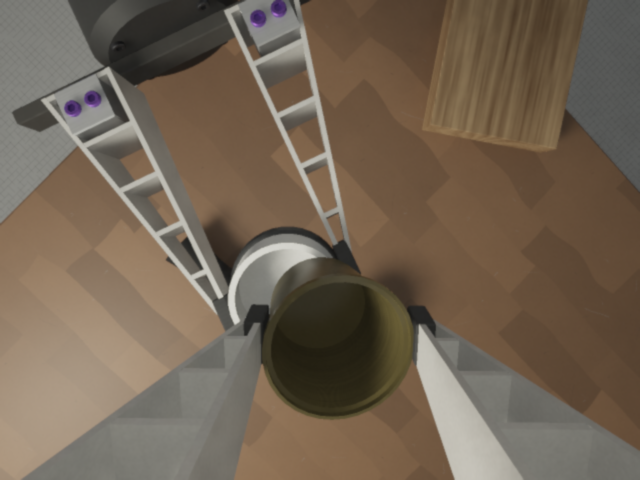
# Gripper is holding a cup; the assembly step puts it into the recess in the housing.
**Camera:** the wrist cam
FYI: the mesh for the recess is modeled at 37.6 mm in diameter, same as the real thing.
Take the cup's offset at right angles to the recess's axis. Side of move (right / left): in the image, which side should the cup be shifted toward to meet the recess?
Left

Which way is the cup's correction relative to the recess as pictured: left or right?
Left

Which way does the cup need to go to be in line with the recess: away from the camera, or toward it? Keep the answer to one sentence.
It needs to go toward the camera.

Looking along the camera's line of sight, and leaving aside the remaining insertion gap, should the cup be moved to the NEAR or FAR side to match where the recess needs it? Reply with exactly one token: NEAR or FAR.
NEAR

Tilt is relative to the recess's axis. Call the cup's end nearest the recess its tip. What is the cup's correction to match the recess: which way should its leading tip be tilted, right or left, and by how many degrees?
Right, 5 degrees

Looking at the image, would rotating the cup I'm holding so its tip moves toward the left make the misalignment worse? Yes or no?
Yes
